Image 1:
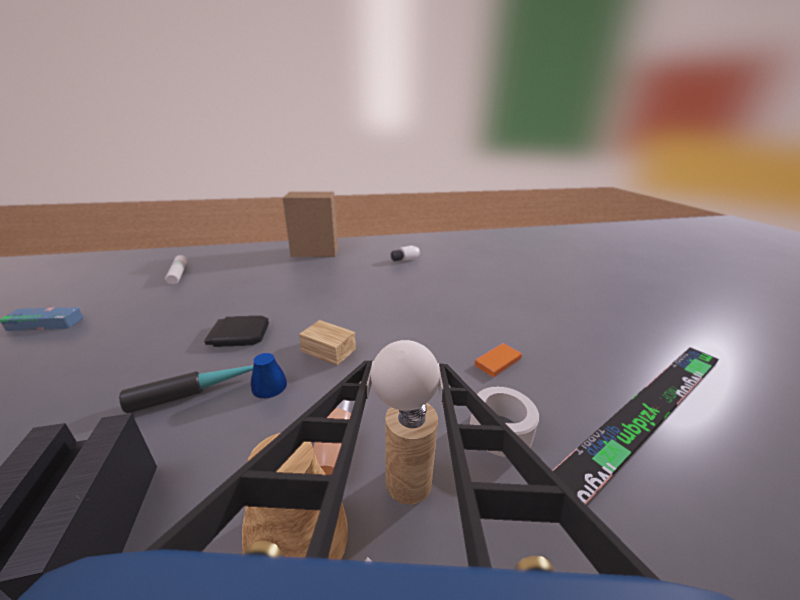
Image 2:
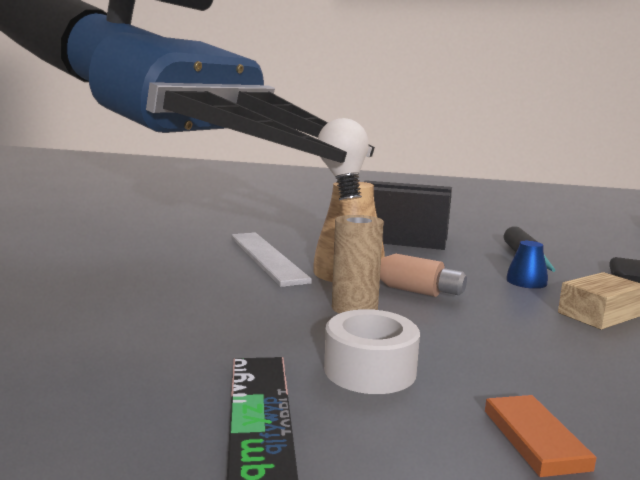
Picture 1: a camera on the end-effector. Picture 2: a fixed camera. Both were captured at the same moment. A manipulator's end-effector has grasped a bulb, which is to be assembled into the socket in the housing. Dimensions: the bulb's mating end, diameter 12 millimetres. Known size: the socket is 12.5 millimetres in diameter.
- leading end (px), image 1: (413, 410)
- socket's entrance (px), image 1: (411, 417)
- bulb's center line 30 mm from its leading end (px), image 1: (404, 370)
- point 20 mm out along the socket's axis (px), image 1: (413, 383)
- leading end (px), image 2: (350, 199)
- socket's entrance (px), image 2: (359, 220)
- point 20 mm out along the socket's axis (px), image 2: (361, 179)
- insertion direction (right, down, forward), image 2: [-0.03, 0.96, 0.26]
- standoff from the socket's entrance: 9.9 mm
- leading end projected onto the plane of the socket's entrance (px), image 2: (349, 218)
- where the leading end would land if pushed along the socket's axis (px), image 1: (412, 426)
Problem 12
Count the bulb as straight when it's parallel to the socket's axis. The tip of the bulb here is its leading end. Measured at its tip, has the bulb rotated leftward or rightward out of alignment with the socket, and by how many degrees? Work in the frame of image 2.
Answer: Rightward, 11°
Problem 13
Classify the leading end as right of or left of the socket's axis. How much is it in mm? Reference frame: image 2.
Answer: left, 4.8 mm
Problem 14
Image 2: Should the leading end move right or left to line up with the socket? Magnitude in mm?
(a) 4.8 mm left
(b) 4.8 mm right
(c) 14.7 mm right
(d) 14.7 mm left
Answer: b
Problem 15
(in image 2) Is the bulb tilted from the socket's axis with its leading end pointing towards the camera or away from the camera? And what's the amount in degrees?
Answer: towards, 15 degrees
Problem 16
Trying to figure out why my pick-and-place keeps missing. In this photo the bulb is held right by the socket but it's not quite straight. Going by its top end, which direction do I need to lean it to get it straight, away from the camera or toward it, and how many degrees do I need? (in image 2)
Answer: Toward the camera, 15°
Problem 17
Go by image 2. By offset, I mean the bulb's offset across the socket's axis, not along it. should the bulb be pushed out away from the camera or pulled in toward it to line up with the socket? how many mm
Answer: pulled in toward the camera, 2.1 mm
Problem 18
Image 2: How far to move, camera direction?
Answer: 2.1 mm toward the camera.
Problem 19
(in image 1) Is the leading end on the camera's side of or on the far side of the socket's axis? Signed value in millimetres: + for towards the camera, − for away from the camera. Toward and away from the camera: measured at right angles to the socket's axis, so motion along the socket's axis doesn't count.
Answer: +5.2
